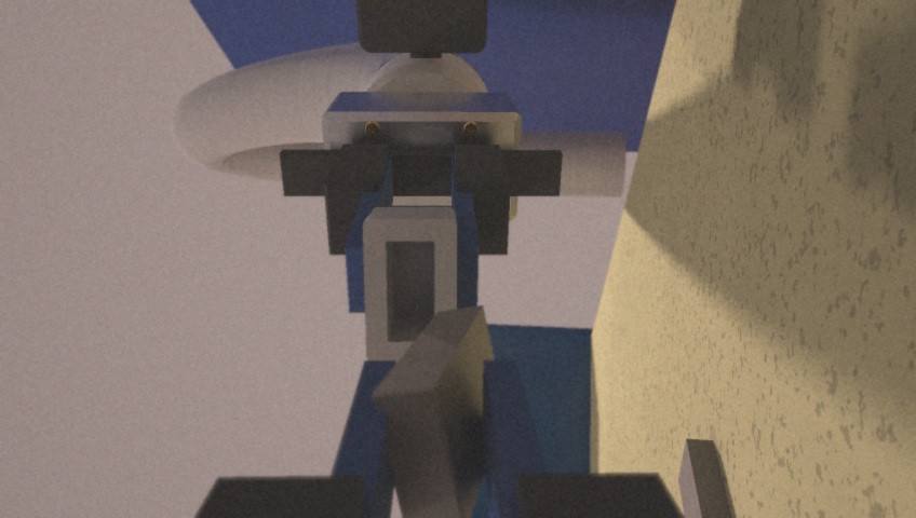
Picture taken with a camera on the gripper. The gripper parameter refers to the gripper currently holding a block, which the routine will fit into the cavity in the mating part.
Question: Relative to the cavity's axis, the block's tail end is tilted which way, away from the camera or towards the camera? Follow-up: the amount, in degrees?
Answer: Away, 0.5 deg
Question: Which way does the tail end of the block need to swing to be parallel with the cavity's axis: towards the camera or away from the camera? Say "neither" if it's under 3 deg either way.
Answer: neither
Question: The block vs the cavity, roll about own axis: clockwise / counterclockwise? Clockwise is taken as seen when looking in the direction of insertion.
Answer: Counterclockwise
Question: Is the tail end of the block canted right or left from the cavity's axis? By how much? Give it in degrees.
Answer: Left, 12.8 deg
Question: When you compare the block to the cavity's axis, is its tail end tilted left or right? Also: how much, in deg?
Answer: Left, 12.8 deg
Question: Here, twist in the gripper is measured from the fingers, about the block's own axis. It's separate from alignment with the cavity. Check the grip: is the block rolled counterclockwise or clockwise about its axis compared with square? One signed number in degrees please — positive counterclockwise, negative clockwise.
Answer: +12.4
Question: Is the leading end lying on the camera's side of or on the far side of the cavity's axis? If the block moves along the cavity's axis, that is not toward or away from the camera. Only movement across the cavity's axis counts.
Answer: Far side
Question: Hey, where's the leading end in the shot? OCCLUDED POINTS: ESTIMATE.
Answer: [471, 359]
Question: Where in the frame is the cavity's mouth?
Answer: [410, 292]
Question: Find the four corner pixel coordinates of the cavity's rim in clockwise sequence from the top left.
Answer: [385, 241], [434, 241], [434, 341], [387, 341]
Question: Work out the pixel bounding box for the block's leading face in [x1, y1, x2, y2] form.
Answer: [440, 306, 502, 410]
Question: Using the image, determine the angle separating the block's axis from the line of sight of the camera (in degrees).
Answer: 23.1 deg
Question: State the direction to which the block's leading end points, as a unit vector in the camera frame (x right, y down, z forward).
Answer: [0.20, -0.21, 0.96]
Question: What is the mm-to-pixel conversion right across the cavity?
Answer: 4.5
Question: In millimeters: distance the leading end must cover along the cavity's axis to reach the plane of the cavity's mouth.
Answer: 18.4 mm
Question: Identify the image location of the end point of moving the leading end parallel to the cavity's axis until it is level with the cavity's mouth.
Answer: [468, 330]
